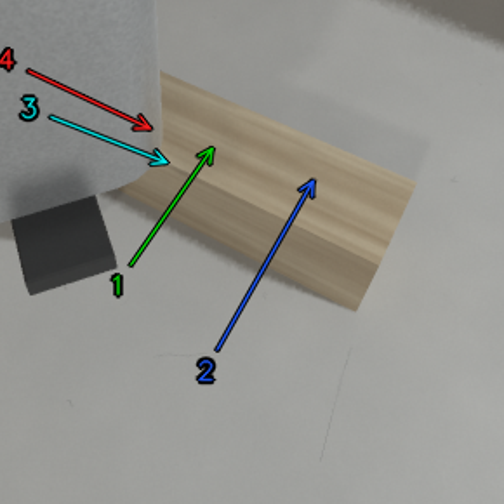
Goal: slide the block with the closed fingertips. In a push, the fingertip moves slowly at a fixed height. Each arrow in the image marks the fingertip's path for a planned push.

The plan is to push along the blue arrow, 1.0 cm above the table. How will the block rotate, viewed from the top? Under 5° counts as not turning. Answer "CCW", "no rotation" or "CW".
CCW
